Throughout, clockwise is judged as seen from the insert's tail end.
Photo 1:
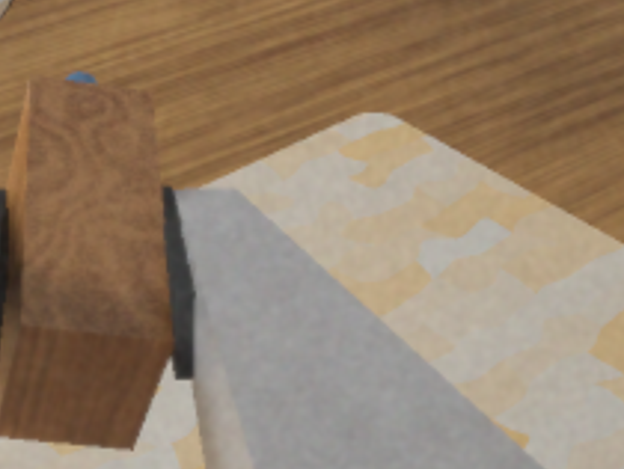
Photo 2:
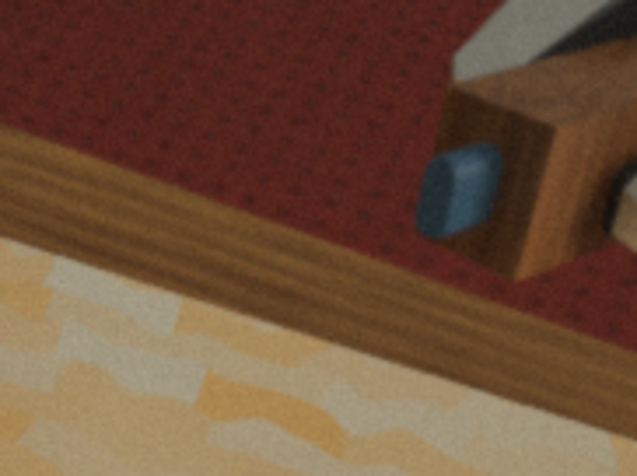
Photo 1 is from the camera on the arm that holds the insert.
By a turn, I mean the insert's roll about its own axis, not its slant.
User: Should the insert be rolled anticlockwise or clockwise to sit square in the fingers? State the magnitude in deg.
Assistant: 11.6° anticlockwise
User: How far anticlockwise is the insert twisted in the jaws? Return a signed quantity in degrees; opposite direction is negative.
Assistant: -11.6
